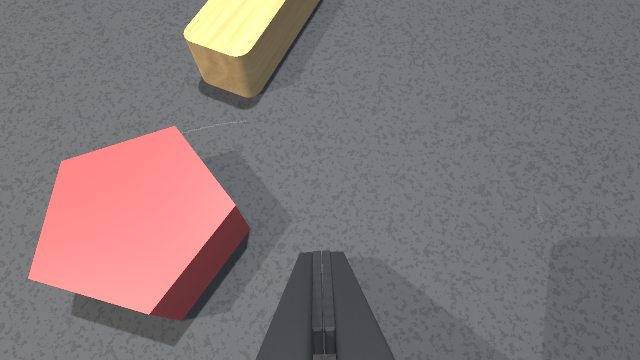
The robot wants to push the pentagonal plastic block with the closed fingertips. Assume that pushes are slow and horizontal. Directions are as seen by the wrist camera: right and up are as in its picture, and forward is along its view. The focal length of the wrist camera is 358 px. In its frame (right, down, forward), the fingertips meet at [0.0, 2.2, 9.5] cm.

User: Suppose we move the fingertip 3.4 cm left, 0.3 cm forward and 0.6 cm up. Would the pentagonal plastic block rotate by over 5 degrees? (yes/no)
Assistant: no

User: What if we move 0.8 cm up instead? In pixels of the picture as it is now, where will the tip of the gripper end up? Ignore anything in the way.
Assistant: [321, 229]
